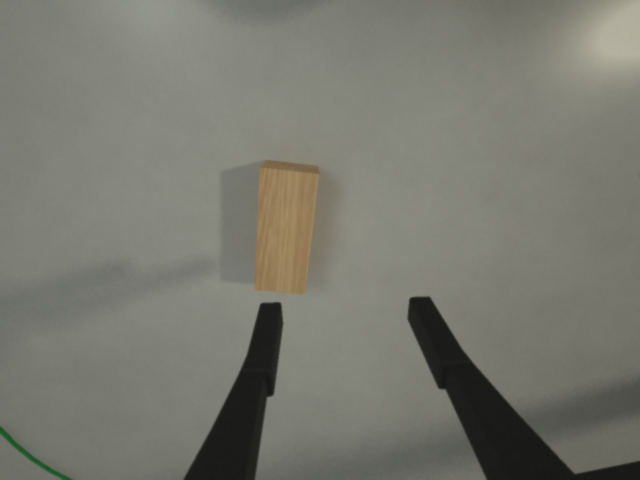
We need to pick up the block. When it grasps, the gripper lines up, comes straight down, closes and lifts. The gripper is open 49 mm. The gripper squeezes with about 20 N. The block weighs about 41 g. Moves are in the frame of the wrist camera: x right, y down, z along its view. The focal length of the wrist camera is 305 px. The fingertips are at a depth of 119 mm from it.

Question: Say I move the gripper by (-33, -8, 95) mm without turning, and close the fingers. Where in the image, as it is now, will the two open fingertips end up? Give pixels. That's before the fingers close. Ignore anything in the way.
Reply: (251, 269) and (321, 267)

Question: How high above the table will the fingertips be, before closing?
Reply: 6 mm

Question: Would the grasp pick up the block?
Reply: Yes
